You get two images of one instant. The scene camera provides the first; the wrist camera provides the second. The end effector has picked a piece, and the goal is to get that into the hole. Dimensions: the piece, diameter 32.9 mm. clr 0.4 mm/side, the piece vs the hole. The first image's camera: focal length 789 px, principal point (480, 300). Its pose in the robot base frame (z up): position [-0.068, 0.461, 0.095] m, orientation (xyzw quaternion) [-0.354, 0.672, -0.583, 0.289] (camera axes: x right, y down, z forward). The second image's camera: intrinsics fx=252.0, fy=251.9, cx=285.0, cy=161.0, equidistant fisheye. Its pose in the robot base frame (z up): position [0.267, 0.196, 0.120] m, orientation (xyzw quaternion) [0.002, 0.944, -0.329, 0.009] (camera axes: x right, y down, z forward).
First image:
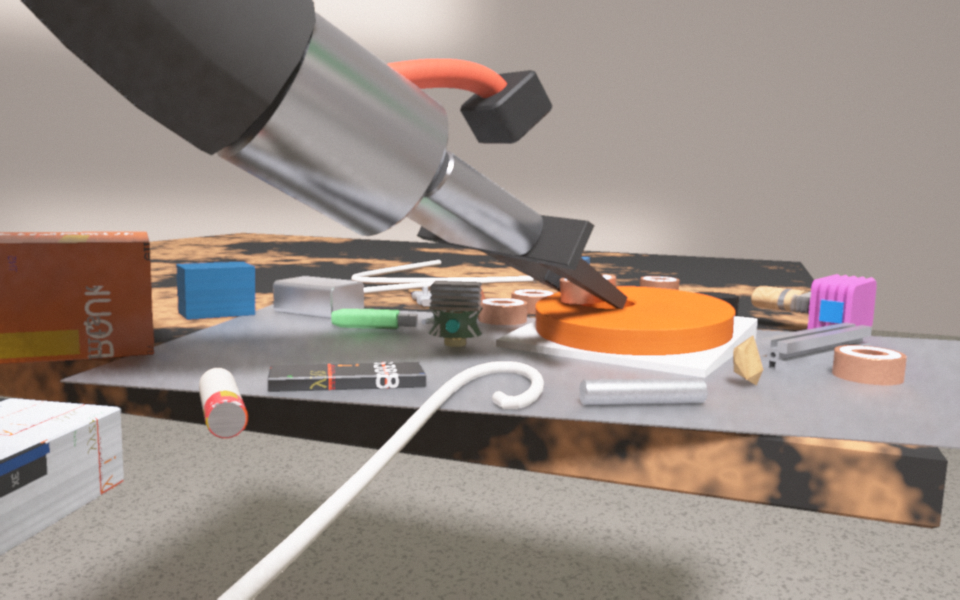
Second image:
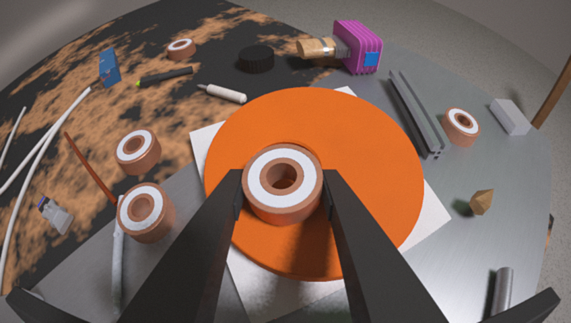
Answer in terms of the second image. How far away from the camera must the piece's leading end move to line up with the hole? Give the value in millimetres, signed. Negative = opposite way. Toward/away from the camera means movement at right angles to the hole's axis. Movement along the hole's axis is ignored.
14.7
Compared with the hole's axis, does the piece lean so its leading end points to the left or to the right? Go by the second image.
Right
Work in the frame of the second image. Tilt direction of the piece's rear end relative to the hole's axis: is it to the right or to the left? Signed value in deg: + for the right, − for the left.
-5.4
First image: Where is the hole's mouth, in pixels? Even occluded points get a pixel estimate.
(606, 301)
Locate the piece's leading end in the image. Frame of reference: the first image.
(588, 299)
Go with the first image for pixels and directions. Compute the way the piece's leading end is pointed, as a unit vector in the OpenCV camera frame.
[0.07, 0.99, 0.14]
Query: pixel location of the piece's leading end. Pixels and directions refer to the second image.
(284, 190)
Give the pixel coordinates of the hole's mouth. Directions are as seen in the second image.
(285, 167)
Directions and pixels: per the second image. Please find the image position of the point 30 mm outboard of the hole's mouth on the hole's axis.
(285, 124)
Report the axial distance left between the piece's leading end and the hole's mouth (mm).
3.3
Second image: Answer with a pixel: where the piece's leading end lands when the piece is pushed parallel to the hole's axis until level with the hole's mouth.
(284, 194)
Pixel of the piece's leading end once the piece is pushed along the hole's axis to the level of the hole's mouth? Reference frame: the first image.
(588, 304)
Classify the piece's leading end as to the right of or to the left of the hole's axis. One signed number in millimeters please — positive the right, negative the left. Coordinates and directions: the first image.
-10.8
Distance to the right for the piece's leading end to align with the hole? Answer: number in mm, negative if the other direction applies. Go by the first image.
10.8
